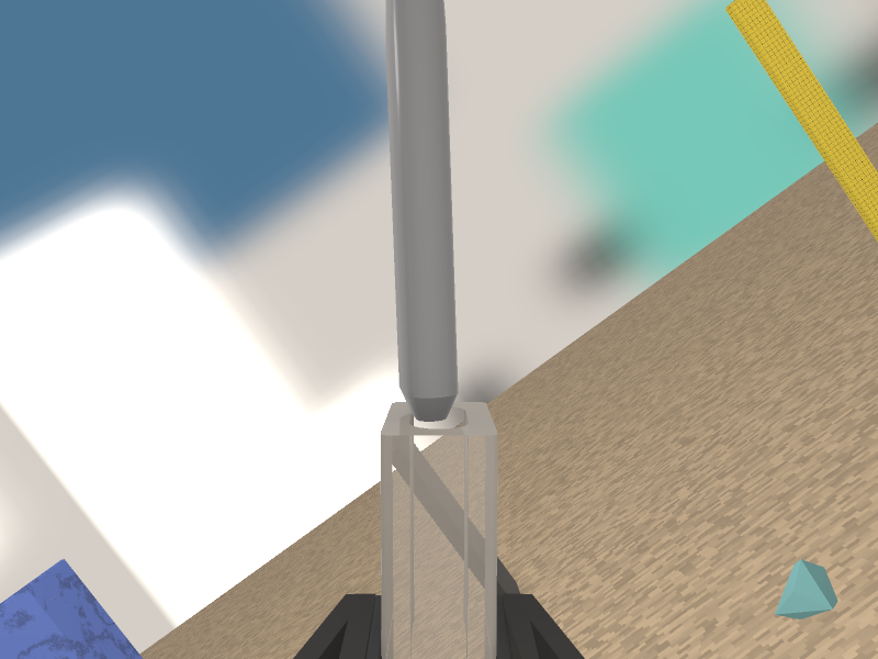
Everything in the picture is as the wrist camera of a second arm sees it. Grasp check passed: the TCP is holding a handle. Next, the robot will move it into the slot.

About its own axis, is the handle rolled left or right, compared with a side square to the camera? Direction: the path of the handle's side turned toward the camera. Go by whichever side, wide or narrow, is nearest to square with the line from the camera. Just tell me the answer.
Right
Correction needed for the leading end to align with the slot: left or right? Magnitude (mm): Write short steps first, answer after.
Leading end at (428, 415), slot at (438, 416)
Gap along the axis ≈ 0.2 mm
Pushed straight in, it lands at (428, 416)
Its miss has a component of 10.5 px left
Scale that way ≈ 6.6 px/mm
Offset = 10.5 / 6.6 = 1.6 mm
So: Right, 1.6 mm
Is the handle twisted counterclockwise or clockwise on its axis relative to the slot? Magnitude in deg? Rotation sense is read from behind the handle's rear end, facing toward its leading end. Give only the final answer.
Counterclockwise, 11°
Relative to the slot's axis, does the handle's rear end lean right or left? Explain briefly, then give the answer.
Leading end at (428, 415)
50 mm back along its center line: (416, 76)
If it were straight, that would be at (428, 76)
The difference has a component of 12.0 px left
At about 6.86 px/mm, that's 12.0 / 6.86 = 1.7 mm
Its rear end leans asin(1.7 / 50) = 2° that way, so its leading end points right
So: Left
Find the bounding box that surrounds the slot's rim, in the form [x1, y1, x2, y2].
[409, 406, 468, 428]
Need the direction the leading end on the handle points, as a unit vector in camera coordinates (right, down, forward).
[0.04, 1.00, 0.08]
